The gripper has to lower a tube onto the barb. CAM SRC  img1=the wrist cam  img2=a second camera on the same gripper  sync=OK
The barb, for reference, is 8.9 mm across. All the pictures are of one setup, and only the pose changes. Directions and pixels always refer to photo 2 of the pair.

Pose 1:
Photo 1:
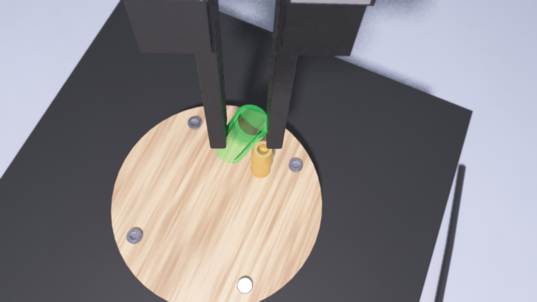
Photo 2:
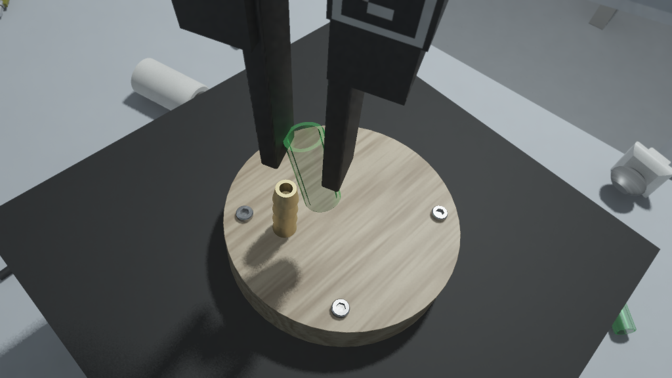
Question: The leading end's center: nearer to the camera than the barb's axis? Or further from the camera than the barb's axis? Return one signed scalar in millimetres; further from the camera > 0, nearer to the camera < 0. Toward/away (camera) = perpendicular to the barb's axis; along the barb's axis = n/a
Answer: -4

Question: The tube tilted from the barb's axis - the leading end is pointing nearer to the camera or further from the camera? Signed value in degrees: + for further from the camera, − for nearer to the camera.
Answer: -5

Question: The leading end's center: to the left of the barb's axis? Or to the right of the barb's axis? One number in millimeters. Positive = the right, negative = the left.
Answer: +12

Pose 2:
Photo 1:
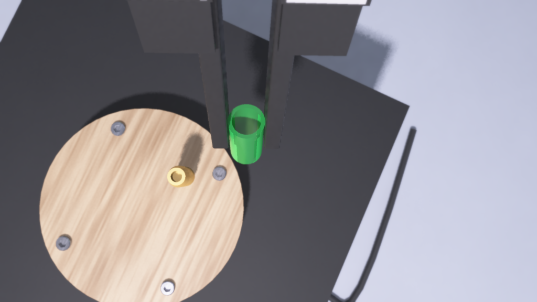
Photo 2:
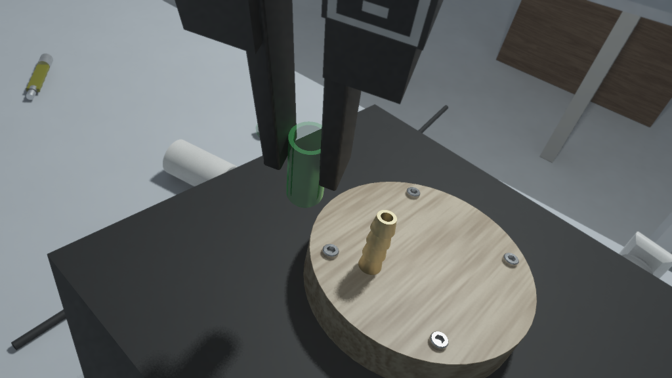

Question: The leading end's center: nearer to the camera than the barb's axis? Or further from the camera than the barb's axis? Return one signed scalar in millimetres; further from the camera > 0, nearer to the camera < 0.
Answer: -7

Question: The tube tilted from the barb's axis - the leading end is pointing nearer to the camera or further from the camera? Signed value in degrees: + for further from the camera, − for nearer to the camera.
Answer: +16

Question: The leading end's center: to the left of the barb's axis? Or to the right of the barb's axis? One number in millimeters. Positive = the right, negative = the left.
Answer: -28

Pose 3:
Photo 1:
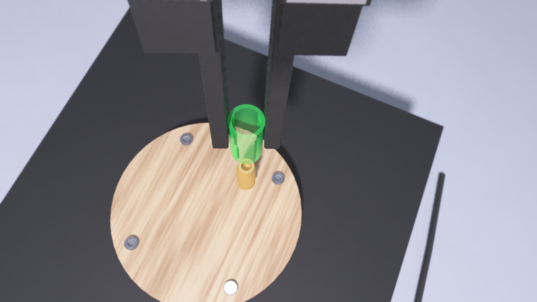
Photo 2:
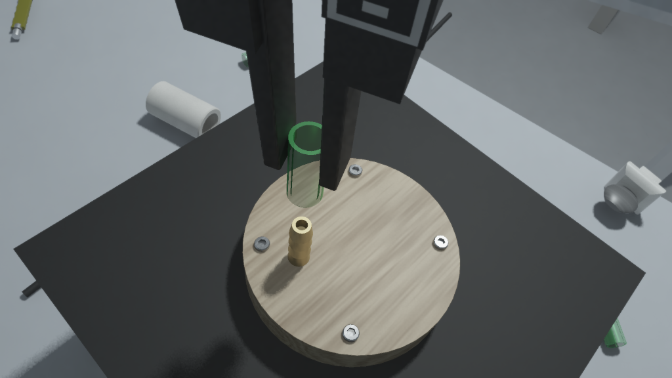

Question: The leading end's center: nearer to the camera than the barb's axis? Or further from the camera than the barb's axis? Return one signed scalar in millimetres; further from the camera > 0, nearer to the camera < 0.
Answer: 0

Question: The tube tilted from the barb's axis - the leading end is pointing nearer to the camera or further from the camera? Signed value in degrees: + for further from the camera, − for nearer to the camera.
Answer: 0

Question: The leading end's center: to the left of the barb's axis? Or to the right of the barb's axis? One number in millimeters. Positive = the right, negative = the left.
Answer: 0

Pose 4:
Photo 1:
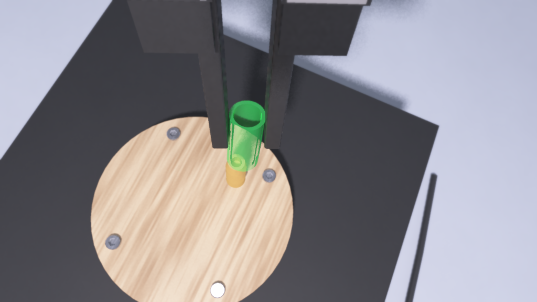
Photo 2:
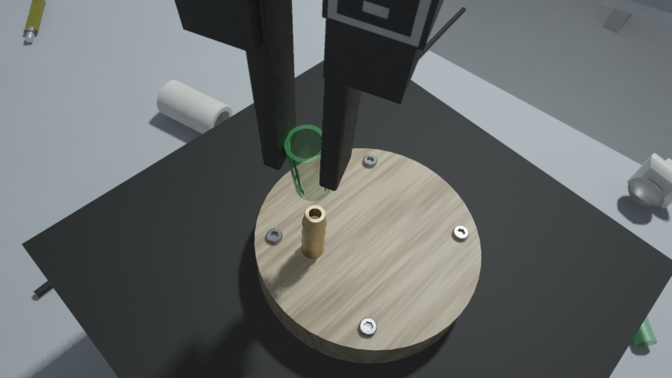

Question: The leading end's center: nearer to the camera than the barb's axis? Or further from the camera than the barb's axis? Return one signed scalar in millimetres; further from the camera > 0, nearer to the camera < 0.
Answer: +3

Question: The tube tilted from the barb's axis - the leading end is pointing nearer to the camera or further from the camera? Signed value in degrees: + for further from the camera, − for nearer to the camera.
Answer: +11

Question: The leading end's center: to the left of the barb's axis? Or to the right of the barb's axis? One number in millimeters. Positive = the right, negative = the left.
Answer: -1

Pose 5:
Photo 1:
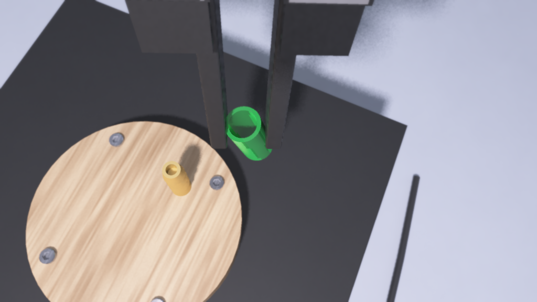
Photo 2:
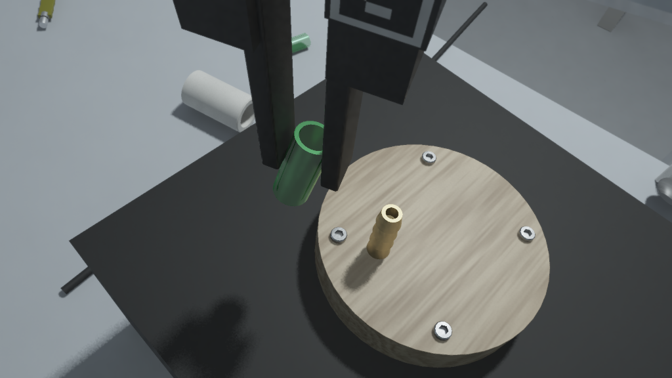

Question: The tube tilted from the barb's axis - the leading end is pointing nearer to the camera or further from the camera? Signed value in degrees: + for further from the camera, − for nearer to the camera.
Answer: -3

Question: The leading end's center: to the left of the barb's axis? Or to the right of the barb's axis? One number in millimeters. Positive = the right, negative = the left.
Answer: -34

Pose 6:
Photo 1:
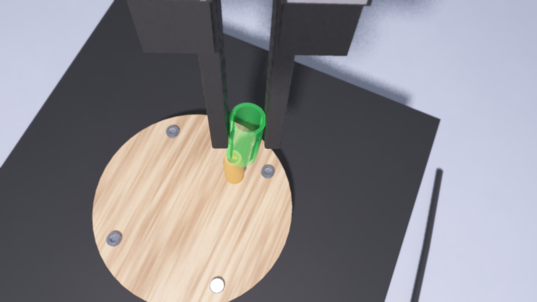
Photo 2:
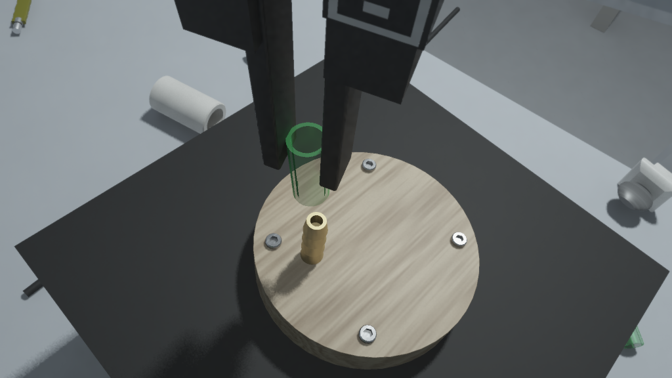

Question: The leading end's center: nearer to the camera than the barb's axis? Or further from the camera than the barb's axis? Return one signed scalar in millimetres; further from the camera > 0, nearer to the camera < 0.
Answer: +3

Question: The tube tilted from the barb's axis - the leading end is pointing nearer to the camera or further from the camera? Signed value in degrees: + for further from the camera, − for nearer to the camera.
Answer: +3

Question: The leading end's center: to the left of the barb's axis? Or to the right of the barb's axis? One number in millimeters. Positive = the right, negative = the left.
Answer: -3
